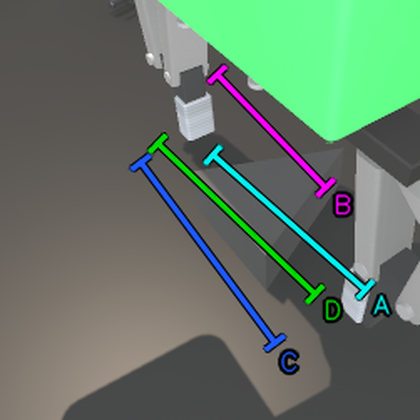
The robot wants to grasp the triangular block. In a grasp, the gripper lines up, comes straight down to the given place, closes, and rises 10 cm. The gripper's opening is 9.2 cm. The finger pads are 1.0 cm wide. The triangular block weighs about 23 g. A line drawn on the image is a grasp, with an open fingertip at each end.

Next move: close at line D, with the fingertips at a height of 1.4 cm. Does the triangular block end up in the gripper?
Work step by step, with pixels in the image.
Open fingertips: (157, 143) and (315, 294)
Way in: clear.
The fingers overlap it by 0.7 cm from their tips.
Width at the pads: 4.4 cm
Once gripped, the pads press on it about 5° from head-on.
Weight: about 23 g
Center of mass: (268, 206), 1.5 cm horizontally from the middle of where it's gripped
The pads can hold that.
Answer: Yes
